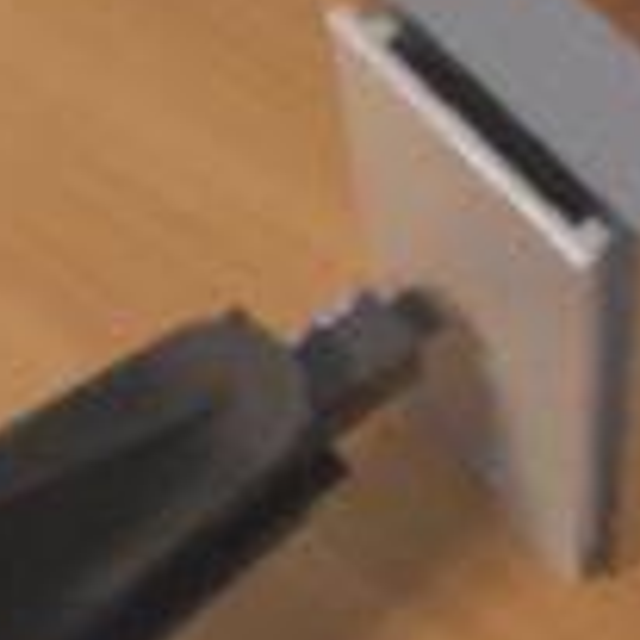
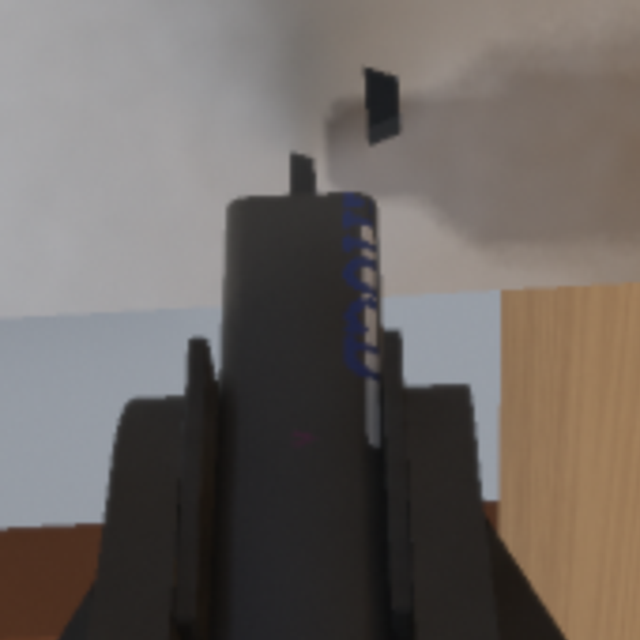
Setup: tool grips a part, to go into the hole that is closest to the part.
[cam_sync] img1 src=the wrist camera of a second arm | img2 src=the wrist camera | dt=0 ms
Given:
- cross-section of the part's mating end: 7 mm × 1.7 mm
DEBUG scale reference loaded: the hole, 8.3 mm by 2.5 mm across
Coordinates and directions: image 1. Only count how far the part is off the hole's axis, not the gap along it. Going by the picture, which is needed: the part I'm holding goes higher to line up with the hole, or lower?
lower
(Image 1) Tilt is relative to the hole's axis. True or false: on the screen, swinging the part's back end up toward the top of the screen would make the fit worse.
True
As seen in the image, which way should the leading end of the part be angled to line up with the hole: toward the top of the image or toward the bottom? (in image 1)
top
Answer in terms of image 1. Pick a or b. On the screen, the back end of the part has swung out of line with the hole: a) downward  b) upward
b
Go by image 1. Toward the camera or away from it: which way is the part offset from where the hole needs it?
Toward
